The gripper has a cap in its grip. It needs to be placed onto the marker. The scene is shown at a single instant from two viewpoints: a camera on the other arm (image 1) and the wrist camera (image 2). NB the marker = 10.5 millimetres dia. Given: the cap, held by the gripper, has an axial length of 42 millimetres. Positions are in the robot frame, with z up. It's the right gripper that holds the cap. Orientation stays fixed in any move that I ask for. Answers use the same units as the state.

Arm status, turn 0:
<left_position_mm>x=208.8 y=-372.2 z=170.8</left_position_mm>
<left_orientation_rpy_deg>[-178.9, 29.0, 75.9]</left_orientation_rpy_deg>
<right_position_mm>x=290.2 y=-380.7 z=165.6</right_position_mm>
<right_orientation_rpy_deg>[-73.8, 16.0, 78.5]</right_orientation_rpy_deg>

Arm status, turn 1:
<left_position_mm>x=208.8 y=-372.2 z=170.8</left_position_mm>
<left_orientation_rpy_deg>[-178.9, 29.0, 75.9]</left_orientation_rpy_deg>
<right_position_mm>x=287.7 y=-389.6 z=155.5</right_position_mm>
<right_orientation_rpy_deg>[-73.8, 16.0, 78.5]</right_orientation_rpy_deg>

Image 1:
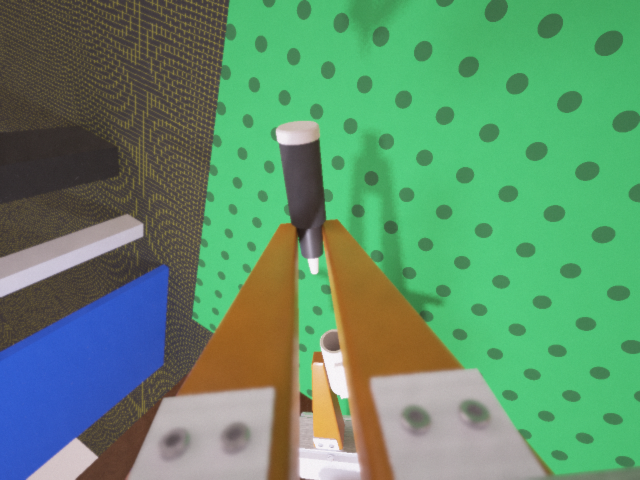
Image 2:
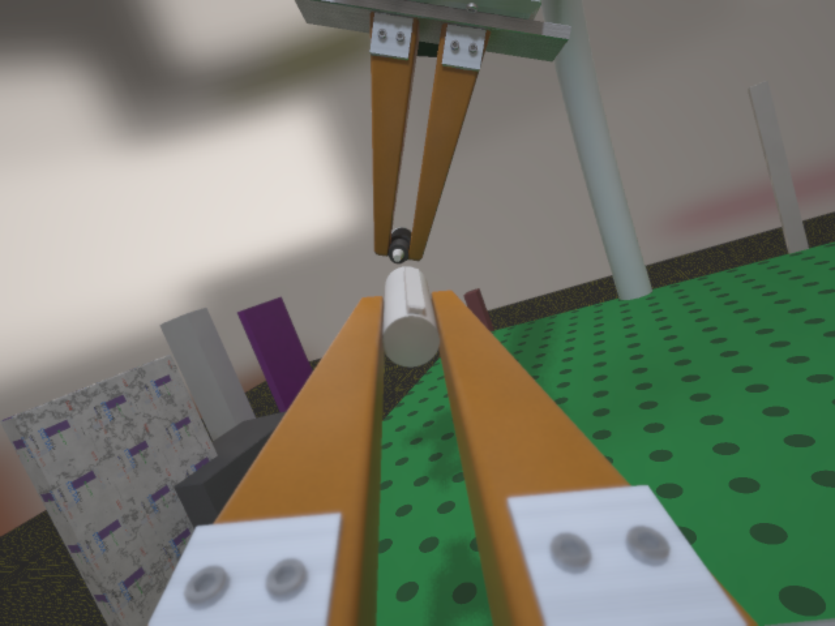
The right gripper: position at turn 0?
x=290.2 y=-380.7 z=165.6
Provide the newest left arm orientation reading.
[-178.9, 29.0, 75.9]
